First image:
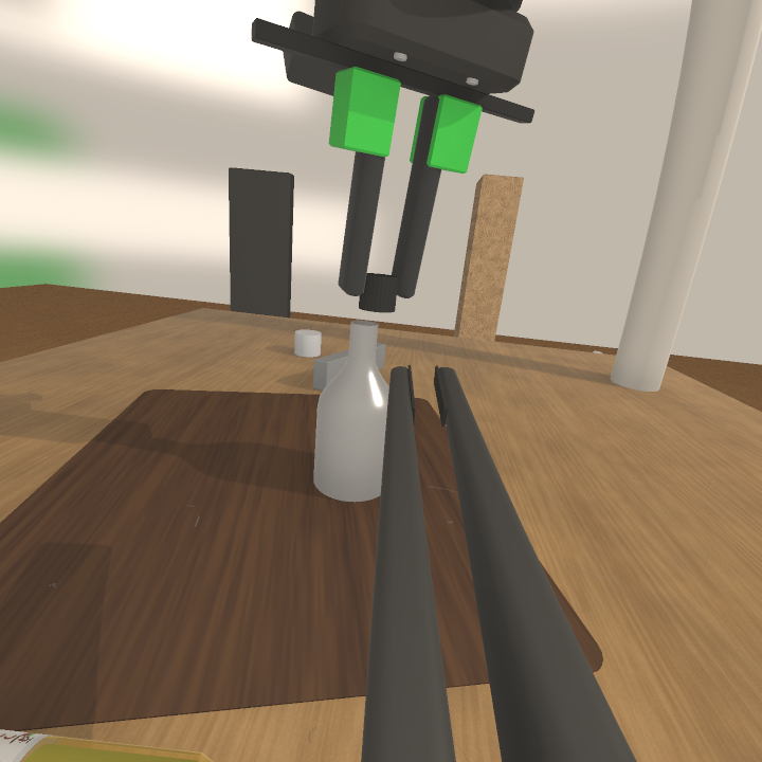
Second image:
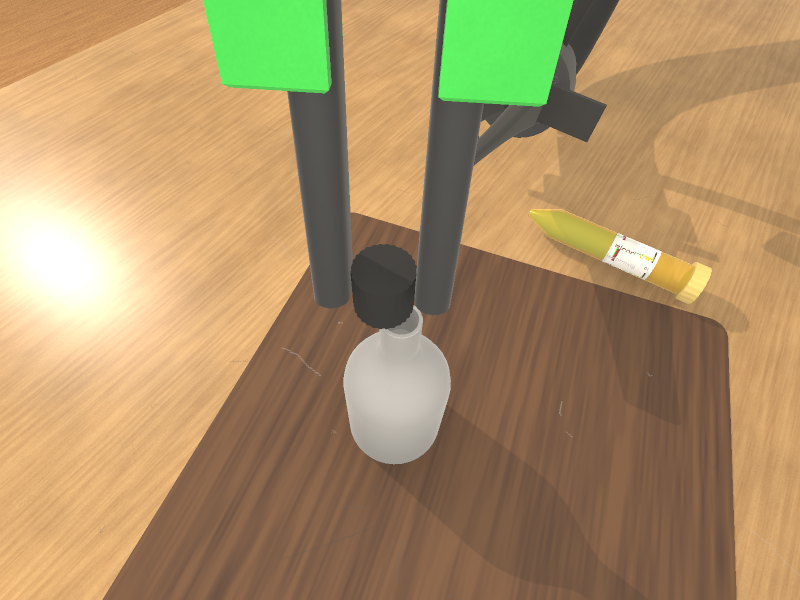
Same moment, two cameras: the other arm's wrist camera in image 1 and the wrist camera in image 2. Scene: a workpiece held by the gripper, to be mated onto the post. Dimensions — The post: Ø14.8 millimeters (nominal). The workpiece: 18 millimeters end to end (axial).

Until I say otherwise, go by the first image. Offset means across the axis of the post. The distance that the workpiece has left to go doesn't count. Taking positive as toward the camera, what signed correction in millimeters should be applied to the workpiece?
+1.8 mm
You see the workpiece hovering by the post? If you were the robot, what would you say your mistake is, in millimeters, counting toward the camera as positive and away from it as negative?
-1.8 mm
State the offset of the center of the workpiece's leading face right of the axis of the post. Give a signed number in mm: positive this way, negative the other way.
5.9
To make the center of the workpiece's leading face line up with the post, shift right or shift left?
Left
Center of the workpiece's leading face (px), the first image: (376, 309)
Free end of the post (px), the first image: (364, 322)
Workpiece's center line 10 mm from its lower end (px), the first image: (378, 290)
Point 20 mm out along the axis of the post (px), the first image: (367, 285)
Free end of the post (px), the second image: (401, 319)
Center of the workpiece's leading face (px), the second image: (383, 303)
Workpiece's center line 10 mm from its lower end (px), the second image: (383, 285)
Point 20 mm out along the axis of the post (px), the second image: (403, 284)
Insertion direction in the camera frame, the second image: [-0.03, 0.56, 0.83]
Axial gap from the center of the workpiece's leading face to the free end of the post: 7.6 mm
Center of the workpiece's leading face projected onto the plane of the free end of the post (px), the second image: (383, 315)
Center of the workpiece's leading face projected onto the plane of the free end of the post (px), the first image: (375, 323)
